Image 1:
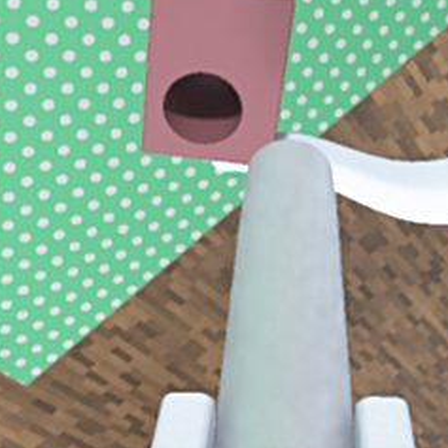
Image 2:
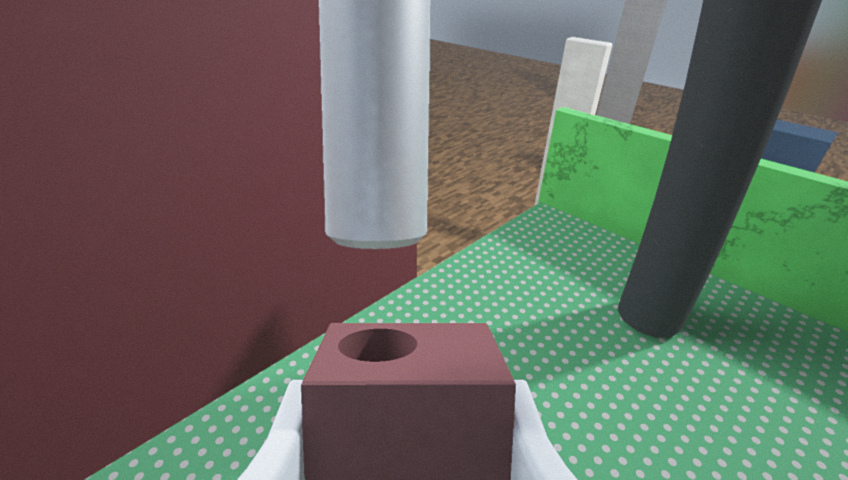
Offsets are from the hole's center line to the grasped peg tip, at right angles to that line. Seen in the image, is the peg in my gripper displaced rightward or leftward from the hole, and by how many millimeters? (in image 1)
Rightward, 20.5 mm
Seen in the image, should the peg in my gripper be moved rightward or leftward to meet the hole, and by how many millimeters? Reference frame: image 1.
Leftward, 20.5 mm
